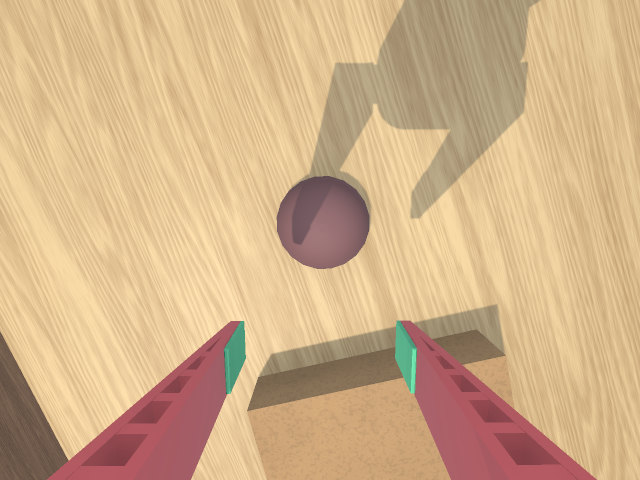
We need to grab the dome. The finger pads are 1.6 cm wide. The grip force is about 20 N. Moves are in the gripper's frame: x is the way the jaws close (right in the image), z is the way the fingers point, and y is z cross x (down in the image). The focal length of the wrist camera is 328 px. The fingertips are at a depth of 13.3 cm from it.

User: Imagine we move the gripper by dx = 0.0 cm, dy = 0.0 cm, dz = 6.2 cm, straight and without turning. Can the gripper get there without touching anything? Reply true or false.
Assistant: true
